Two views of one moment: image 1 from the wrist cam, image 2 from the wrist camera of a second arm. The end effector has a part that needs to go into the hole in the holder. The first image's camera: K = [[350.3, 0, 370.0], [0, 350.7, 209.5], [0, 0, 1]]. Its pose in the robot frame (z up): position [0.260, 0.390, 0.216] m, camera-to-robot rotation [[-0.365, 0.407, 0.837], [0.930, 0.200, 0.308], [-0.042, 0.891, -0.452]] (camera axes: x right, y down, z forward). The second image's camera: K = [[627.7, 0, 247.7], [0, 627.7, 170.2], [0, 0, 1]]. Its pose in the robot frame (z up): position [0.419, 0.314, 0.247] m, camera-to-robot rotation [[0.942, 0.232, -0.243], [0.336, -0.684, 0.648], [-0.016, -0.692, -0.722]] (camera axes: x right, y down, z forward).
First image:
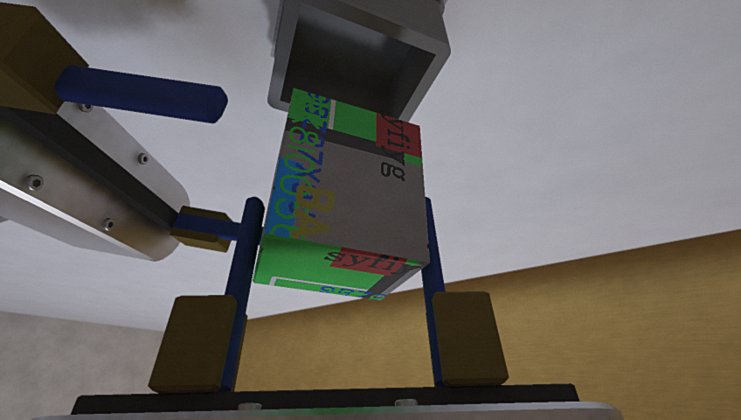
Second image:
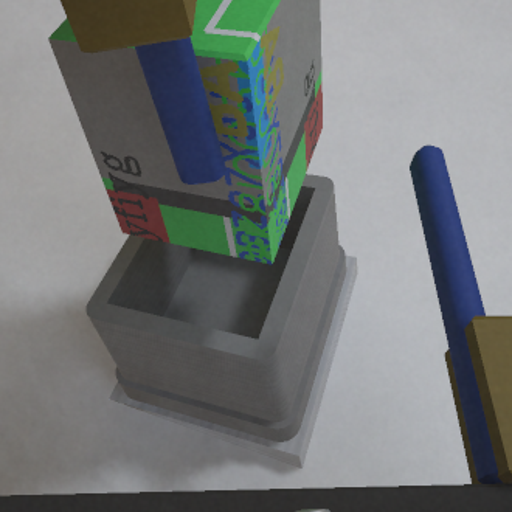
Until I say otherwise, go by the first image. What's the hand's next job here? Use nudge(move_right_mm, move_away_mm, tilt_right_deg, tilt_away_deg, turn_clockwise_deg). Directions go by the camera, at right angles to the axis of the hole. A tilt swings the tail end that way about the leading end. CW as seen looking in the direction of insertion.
nudge(2.7, -9.1, 2, -3, 1)
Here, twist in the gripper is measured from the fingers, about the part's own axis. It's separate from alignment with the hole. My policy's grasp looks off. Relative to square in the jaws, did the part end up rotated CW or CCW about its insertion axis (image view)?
CW
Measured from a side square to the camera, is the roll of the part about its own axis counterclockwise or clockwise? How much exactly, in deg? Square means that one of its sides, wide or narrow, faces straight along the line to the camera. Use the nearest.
14° clockwise
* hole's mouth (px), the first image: (353, 78)
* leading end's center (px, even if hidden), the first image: (344, 140)
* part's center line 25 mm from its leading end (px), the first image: (340, 190)
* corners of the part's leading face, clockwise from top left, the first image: (295, 88), (417, 125), (381, 178), (280, 154)
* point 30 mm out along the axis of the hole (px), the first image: (352, 125)
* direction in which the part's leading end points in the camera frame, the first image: [0.02, -0.85, 0.53]
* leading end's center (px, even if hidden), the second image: (229, 178)
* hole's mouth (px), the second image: (216, 242)
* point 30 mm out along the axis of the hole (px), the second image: (196, 171)
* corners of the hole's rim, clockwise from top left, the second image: (185, 169), (315, 187), (258, 339), (106, 303)
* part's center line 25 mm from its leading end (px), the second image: (216, 106)
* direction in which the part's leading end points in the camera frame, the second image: [0.10, 0.70, 0.71]
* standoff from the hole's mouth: 28.9 mm
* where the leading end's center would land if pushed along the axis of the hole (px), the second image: (245, 247)
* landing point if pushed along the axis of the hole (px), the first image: (346, 95)
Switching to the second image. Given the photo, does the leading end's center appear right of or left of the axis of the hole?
right
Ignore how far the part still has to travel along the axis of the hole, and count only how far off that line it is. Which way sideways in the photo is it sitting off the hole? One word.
right
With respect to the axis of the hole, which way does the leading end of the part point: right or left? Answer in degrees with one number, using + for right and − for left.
-2
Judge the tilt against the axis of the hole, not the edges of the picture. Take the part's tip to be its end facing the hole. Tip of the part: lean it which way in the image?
Right
